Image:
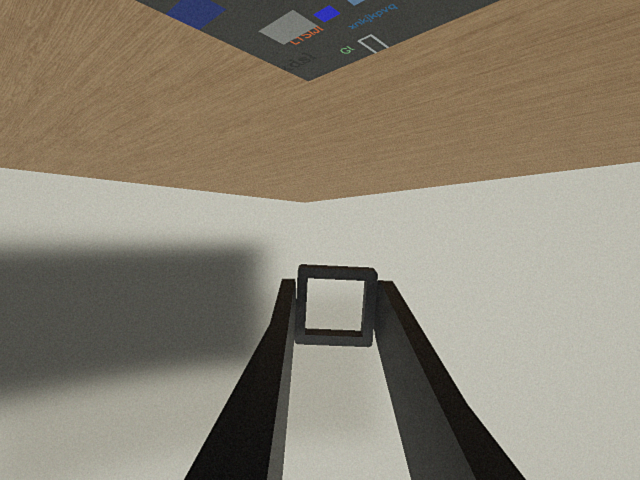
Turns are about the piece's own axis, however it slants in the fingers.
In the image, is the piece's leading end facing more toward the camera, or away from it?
away
